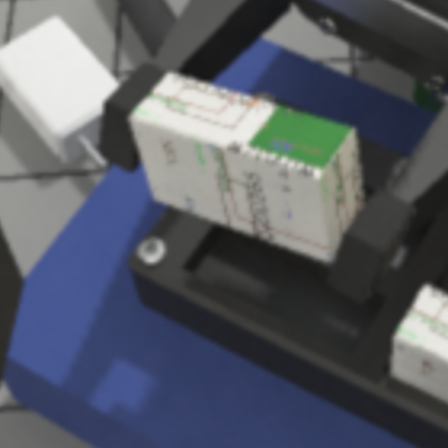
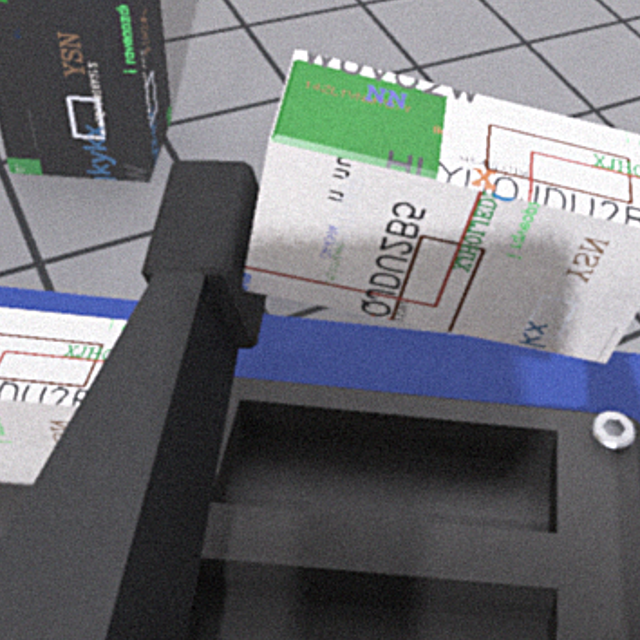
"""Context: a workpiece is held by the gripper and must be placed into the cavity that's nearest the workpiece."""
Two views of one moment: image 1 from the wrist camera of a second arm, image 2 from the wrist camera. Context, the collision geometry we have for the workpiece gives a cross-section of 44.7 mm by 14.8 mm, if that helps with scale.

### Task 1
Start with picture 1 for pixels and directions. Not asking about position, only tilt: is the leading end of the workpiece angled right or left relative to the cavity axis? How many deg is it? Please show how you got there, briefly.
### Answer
Leading end at (257, 207)
20 mm back along its center line: (242, 141)
If it were straight, that would be at (252, 153)
The difference has a component of 8.5 px left
At about 4.96 px/mm, that's 8.5 / 4.96 = 1.7 mm
Its top leans asin(1.7 / 20) = 5° that way, so its leading end points right
Answer: 5° right
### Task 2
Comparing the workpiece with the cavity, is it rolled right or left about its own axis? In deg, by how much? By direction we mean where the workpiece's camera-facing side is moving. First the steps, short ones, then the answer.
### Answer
Across its leading end, its midline runs from (175, 179) to (346, 238)
Matched to the cavity, that would run from (176, 178) to (345, 240)
So it's rolled about 1° right
Answer: 1° right
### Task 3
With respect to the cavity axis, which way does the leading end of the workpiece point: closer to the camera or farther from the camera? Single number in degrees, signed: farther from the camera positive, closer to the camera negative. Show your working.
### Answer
If it were straight, the workpiece would be seen about 34° from end-on
It's seen about 44° from end-on
Its top leans 44 - 34 = 10° farther from the camera, so its leading end points closer to the camera
Answer: -10
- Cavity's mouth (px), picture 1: (283, 282)
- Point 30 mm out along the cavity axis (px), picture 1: (277, 214)
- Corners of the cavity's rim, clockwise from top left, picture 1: (219, 215), (387, 297), (352, 355), (180, 268)
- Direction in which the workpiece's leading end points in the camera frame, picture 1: [0.05, 0.66, 0.75]
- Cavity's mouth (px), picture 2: (393, 464)
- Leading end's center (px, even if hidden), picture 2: (434, 283)
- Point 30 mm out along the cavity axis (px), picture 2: (405, 321)
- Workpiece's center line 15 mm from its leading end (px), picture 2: (464, 204)
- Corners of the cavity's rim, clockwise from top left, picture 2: (239, 398), (557, 430), (557, 533), (209, 502)
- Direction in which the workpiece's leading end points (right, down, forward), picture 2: [-0.30, 0.67, 0.68]
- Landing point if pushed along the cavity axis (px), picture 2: (416, 448)
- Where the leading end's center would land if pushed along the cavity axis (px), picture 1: (266, 286)
